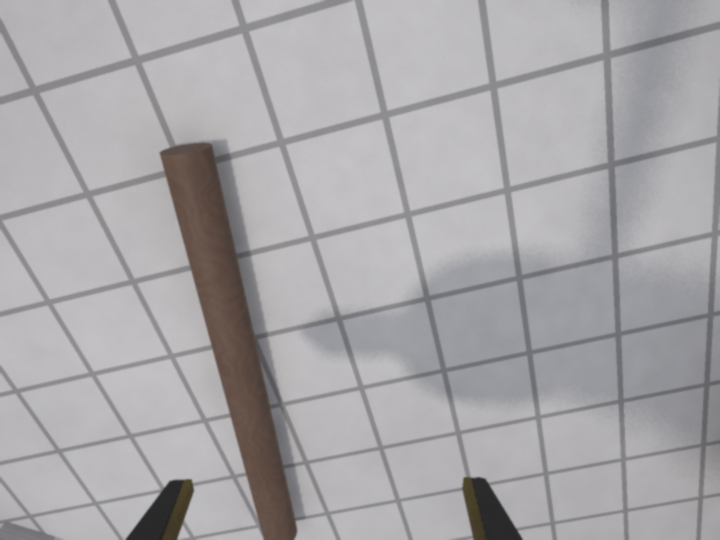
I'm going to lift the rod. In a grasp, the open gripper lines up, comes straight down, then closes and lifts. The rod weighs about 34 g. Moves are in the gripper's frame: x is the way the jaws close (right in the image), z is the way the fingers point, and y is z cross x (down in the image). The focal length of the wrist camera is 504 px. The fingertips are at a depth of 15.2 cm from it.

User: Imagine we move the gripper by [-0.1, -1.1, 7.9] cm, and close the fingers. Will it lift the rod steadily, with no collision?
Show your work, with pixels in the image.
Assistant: Open fingertips: [241, 316] and [428, 315]
Their height above the table: 0.7 cm
Way in: a finger hits the rod at [224, 335].
Answer: No
